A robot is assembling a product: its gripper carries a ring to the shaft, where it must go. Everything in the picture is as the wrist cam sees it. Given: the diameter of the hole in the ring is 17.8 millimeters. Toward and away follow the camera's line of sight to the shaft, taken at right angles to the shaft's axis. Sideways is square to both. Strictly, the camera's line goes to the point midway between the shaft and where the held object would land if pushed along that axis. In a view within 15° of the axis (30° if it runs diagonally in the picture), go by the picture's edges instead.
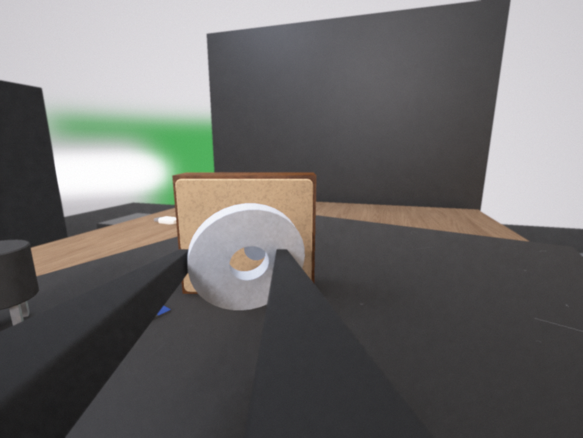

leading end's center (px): (246, 255)
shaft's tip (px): (255, 249)
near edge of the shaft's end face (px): (260, 238)
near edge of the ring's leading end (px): (267, 205)
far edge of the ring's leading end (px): (228, 300)
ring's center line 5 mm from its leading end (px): (248, 261)
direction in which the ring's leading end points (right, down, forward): [-0.29, -0.41, 0.86]
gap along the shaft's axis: 19.8 mm
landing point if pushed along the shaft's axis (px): (252, 242)
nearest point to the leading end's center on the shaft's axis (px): (251, 262)

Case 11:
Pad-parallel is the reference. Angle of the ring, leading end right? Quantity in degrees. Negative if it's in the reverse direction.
-16.8

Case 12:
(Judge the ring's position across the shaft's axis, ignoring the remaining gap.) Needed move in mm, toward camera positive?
-2.6 mm

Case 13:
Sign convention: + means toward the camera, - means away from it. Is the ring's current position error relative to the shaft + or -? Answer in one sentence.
The error is +.

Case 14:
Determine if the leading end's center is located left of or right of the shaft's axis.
left

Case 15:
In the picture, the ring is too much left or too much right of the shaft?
Too much left

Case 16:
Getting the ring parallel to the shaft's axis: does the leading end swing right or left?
right

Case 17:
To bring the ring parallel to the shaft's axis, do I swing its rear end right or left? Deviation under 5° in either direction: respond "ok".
left

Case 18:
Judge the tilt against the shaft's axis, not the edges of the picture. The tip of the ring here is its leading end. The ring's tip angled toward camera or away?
toward

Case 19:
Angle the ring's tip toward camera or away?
away
